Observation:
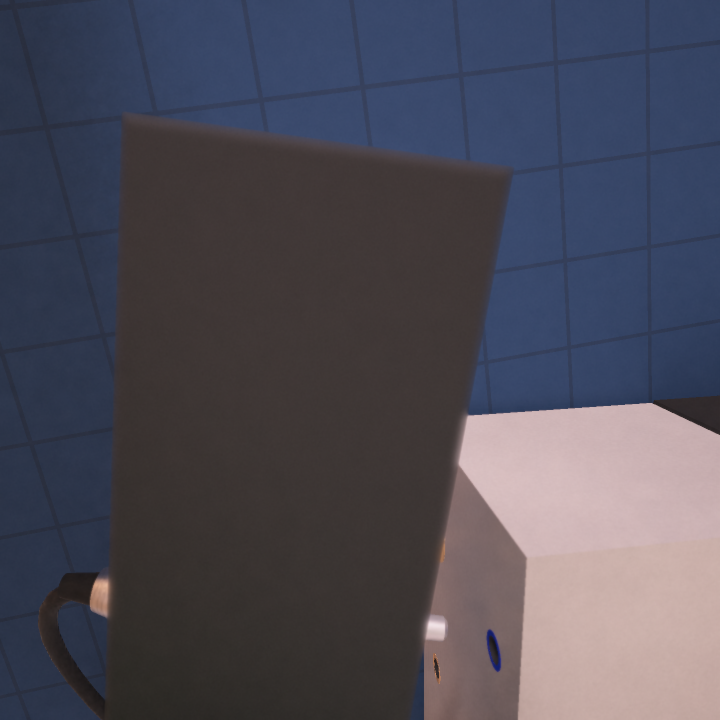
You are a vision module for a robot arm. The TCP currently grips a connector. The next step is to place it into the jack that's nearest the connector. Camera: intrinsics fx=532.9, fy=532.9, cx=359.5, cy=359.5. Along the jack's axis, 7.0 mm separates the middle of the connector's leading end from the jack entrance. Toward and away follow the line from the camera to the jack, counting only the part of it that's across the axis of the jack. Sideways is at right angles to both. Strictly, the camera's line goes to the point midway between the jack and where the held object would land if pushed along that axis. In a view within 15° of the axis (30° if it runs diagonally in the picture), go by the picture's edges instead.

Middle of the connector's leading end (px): [446, 629]
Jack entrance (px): [493, 650]
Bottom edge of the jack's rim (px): [496, 665]
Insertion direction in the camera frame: [0.99, -0.05, 0.12]
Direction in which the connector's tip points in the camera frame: [0.99, 0.13, 0.03]
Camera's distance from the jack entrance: 10.3 cm
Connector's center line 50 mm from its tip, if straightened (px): [140, 665]
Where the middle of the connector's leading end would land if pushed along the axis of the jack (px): [485, 624]
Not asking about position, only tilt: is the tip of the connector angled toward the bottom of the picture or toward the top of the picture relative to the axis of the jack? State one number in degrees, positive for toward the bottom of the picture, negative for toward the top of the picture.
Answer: 12
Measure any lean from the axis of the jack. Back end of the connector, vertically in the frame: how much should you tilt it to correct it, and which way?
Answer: 12°, down
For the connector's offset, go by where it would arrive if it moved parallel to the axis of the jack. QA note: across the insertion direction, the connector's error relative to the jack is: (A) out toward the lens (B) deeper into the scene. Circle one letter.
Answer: B
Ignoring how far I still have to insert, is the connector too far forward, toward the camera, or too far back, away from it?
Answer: It's too far back.
